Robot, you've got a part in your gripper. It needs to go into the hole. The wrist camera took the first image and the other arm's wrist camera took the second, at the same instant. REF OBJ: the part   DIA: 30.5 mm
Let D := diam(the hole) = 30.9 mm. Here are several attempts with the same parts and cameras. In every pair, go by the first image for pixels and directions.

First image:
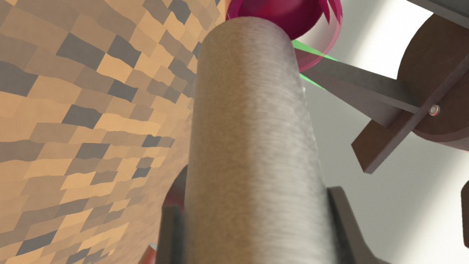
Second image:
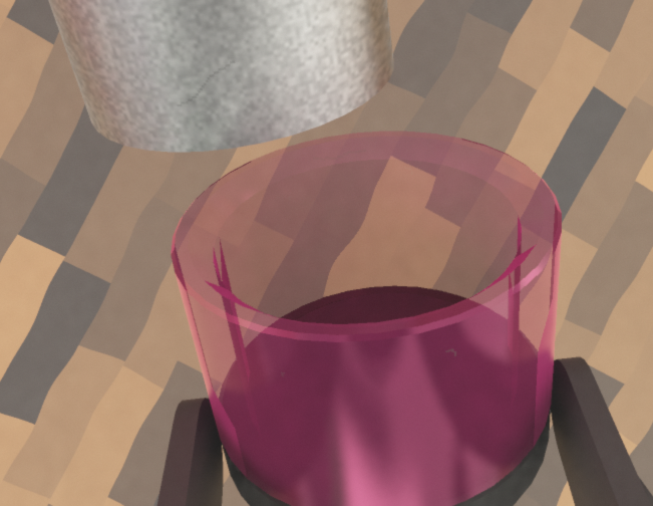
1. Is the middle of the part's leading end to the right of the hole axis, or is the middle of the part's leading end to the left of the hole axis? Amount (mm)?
14 mm left
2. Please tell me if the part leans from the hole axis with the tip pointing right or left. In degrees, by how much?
1 degree right

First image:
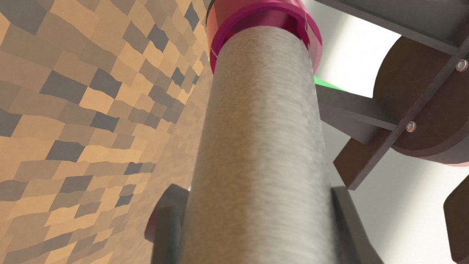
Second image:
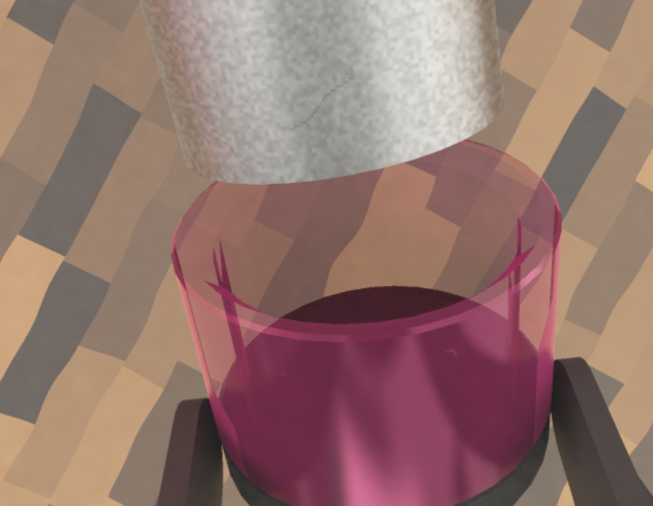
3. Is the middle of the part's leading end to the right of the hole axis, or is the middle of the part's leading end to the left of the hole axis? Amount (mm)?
2 mm left
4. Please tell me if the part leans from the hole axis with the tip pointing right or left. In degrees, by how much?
10 degrees right

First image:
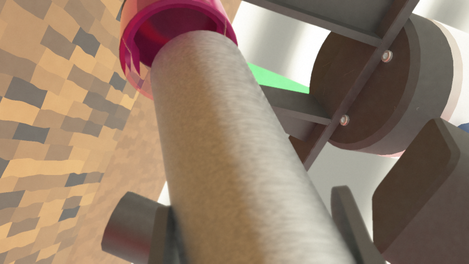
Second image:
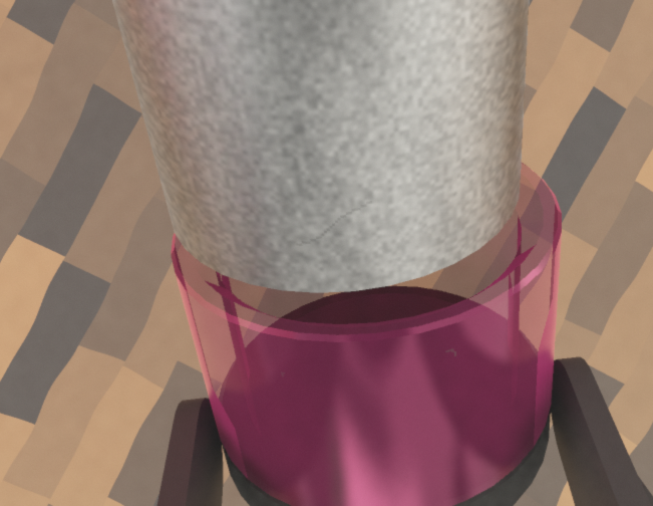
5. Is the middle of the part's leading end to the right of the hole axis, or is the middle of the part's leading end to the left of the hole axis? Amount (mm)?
4 mm right
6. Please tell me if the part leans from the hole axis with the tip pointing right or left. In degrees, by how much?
2 degrees left

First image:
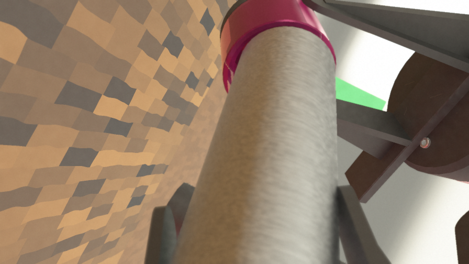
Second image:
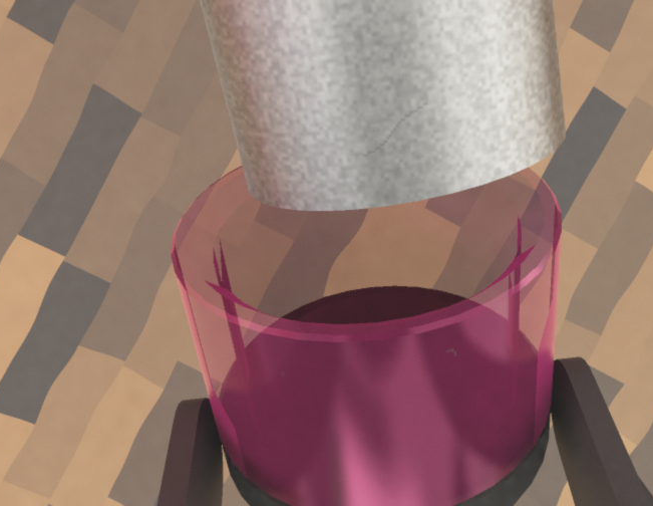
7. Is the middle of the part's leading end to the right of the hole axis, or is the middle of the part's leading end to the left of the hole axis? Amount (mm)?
2 mm right
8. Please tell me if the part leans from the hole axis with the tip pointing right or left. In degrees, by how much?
13 degrees right

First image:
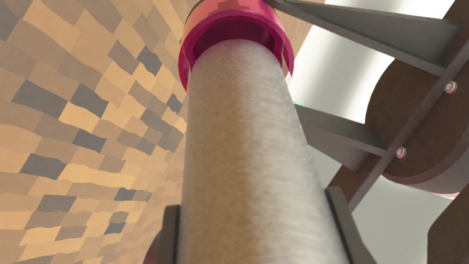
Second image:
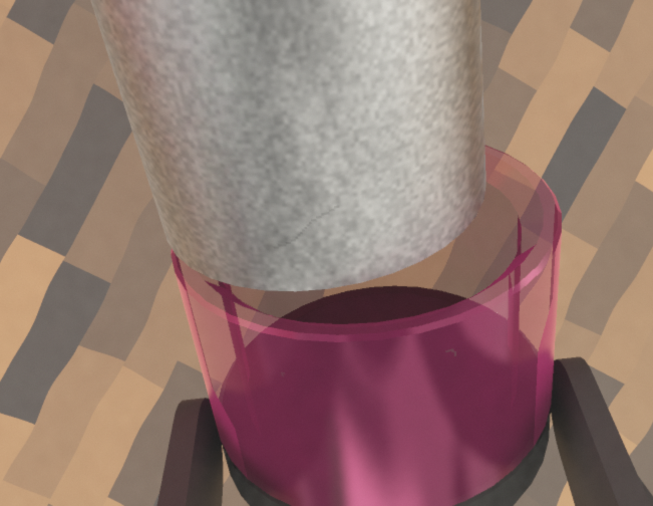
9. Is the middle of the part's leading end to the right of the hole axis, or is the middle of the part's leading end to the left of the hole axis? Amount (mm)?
1 mm left
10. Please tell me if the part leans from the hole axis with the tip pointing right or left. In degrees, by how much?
0 degrees
